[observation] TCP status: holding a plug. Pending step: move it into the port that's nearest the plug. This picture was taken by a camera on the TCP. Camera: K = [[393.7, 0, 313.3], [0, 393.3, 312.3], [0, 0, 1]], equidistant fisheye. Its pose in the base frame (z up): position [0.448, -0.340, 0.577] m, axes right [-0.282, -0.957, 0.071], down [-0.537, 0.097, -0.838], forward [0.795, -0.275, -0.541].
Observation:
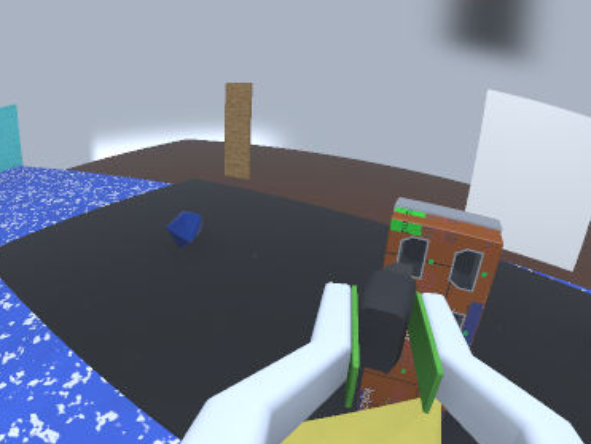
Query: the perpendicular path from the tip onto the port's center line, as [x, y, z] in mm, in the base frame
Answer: [-1.5, -2.1, 0.3]

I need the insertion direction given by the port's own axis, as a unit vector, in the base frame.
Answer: [0.81, -0.58, 0.00]

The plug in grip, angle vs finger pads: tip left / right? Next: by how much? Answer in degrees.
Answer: right, 14 deg

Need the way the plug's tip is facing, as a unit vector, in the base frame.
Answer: [0.82, -0.57, 0.00]

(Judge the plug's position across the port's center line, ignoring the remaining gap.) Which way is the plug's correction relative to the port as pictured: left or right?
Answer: Right

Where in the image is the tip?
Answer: (395, 283)

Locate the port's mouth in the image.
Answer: (411, 257)

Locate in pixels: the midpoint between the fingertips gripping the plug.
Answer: (383, 307)

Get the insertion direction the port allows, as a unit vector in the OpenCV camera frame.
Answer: [0.33, -0.49, 0.81]

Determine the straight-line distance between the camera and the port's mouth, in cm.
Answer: 14.8 cm

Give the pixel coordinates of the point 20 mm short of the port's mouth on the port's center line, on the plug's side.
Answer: (404, 279)

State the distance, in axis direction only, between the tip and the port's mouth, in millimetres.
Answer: 23.3 mm

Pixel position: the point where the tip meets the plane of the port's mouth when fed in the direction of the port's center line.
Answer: (404, 256)

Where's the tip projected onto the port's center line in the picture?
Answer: (403, 283)

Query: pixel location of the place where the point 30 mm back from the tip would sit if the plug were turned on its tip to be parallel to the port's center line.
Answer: (377, 333)
